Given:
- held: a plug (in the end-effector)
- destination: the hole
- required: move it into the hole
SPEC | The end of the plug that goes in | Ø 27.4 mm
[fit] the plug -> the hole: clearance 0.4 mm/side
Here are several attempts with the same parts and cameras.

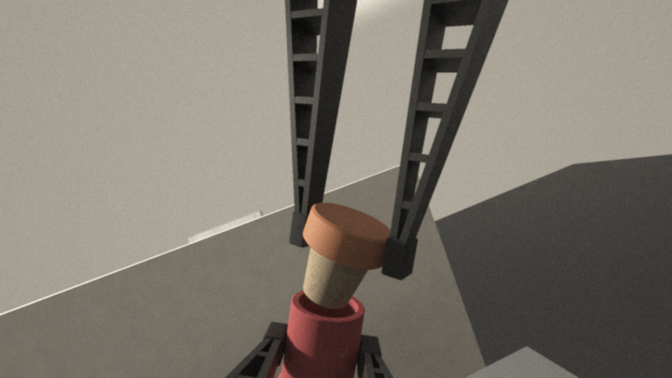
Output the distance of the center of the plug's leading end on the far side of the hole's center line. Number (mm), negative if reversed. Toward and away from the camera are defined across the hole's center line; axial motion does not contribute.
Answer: -1.8

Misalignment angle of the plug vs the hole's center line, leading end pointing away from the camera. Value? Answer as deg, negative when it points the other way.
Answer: 6
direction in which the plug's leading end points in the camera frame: [-0.33, 0.92, 0.21]

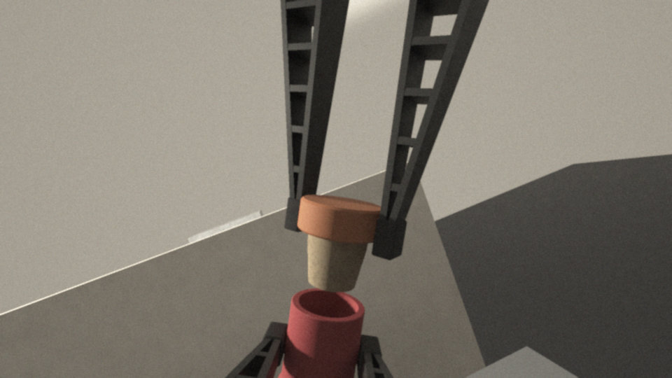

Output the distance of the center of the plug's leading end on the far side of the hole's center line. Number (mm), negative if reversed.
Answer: 0.0

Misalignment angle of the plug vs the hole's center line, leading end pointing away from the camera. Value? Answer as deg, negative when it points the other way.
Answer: 0
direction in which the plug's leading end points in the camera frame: [-0.14, 0.98, 0.10]

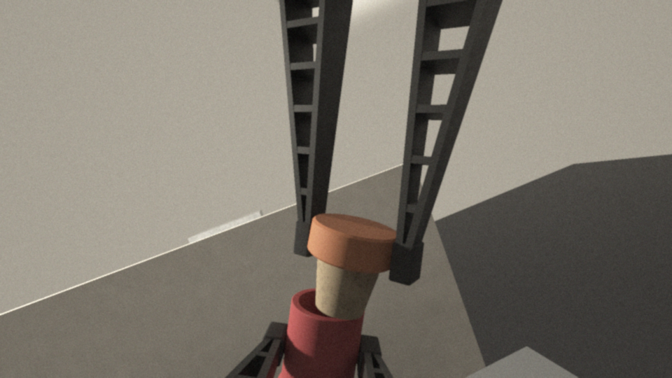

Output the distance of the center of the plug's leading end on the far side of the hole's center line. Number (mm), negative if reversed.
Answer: -6.5

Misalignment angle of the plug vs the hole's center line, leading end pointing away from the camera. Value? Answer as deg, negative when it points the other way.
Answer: 2
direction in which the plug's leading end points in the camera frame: [-0.20, 0.97, 0.13]

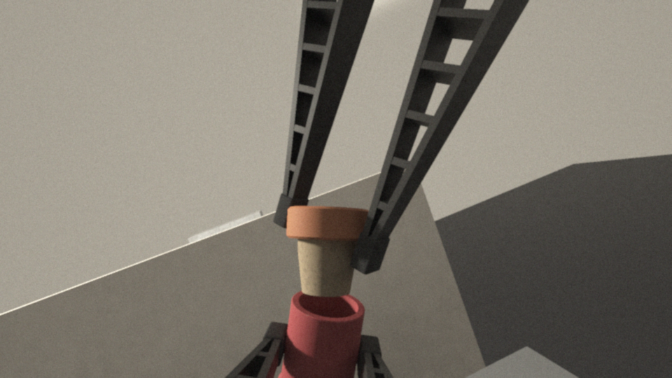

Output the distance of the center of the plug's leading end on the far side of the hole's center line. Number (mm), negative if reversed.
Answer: -2.9

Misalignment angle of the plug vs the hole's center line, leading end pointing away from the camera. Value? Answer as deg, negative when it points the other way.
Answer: -12
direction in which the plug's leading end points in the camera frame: [-0.04, 0.99, -0.11]

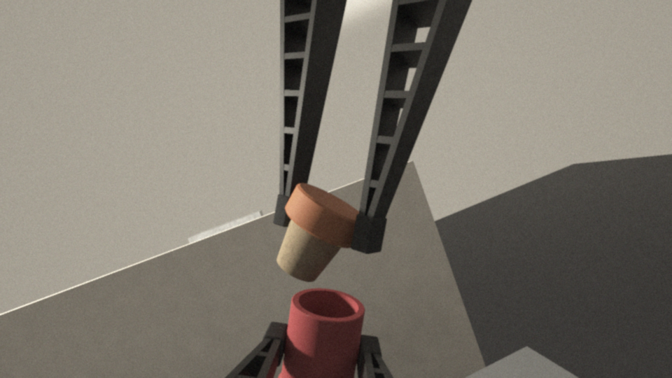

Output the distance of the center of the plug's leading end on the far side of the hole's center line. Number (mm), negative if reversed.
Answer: 10.5

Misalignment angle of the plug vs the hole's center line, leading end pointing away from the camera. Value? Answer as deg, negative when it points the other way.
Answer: 4
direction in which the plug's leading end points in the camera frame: [-0.48, 0.86, 0.14]

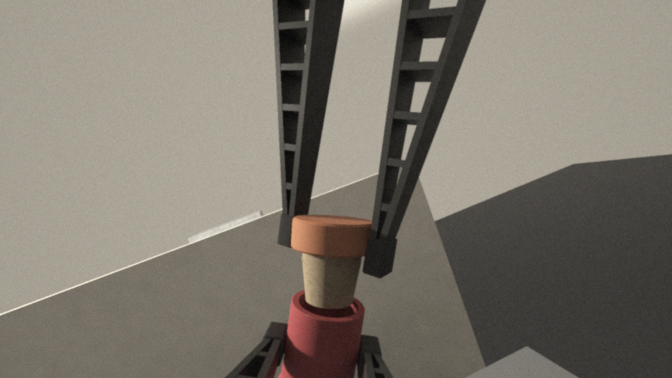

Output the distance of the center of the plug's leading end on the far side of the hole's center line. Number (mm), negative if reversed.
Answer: 0.2

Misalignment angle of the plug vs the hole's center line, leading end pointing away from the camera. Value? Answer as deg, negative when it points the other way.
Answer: -4
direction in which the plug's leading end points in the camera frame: [-0.06, 1.00, 0.02]
